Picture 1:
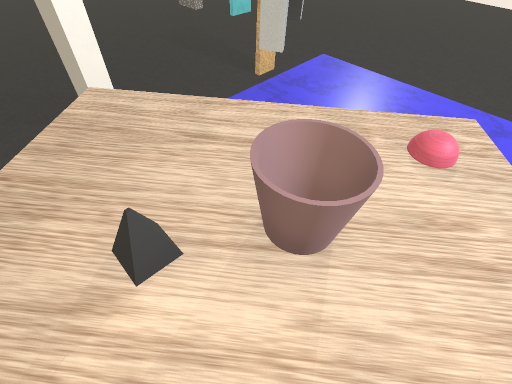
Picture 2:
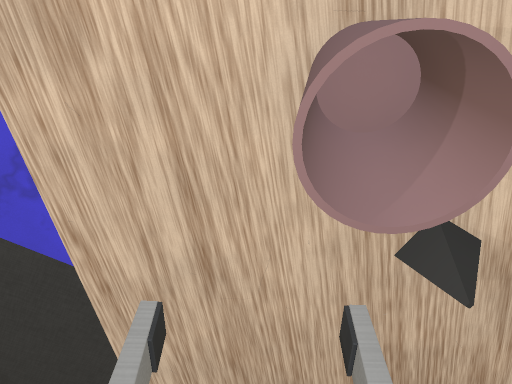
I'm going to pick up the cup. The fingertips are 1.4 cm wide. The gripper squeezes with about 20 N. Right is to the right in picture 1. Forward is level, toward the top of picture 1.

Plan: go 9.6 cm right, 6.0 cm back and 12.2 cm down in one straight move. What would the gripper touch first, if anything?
The cup
